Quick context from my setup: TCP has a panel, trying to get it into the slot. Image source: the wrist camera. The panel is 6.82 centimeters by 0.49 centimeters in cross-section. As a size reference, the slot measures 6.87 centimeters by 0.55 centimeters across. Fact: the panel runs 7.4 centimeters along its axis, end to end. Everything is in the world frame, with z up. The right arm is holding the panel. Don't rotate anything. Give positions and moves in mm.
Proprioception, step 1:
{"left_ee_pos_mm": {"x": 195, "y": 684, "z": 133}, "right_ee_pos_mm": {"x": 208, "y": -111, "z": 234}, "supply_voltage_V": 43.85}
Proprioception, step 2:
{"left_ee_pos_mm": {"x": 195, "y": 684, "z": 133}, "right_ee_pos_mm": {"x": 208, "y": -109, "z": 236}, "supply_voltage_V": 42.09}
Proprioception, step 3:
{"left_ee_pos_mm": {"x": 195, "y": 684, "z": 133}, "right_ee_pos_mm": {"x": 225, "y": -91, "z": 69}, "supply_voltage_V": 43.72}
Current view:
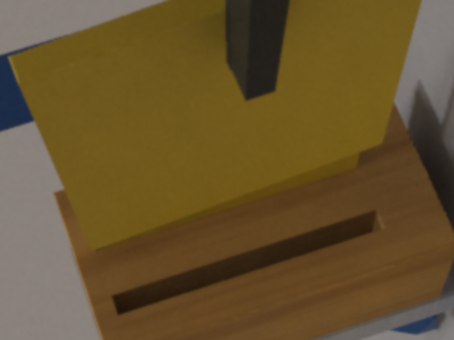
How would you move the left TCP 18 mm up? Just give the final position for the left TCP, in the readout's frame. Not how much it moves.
{"x": 195, "y": 684, "z": 151}

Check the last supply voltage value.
43.72 V
